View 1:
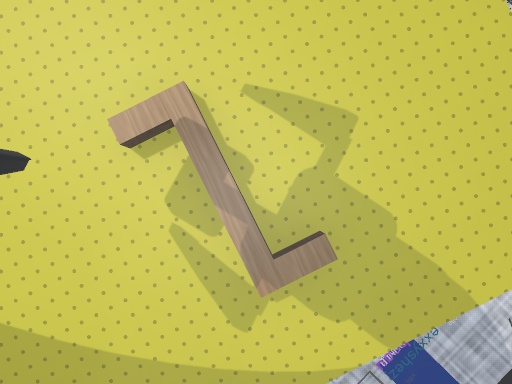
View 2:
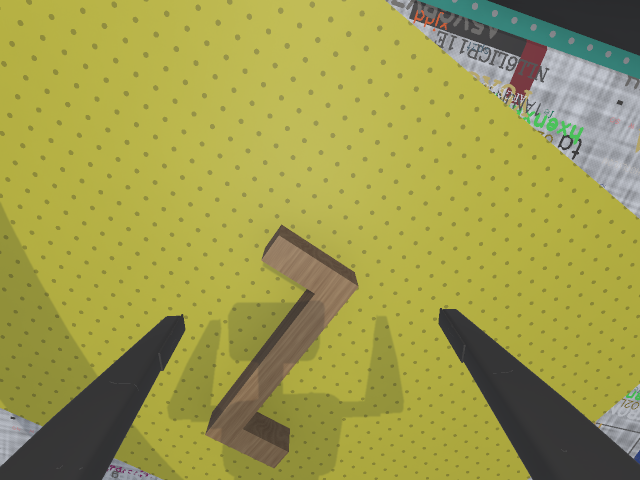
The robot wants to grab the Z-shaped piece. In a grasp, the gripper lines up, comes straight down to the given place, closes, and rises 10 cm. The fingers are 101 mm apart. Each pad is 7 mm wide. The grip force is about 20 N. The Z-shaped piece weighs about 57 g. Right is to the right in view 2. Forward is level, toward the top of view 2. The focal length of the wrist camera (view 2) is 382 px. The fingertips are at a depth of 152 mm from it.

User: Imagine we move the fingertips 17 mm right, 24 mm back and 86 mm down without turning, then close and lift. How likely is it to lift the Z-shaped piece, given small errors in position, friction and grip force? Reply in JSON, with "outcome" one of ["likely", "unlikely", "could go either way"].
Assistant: {"outcome": "likely"}

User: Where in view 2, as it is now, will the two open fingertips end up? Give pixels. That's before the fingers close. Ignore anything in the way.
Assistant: (257, 280) and (417, 277)

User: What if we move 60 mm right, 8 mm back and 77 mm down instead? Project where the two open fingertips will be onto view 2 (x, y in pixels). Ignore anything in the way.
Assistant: (326, 261) and (494, 257)

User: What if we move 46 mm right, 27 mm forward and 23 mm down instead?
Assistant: (300, 236) and (531, 231)

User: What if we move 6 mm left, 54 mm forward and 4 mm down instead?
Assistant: (152, 184) and (434, 180)

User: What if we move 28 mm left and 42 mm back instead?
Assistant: (129, 408) and (364, 401)
